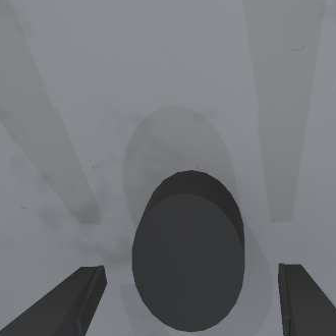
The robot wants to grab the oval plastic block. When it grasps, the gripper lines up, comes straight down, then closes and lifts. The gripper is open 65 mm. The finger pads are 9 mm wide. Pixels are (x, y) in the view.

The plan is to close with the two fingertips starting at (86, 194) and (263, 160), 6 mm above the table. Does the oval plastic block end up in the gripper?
No.
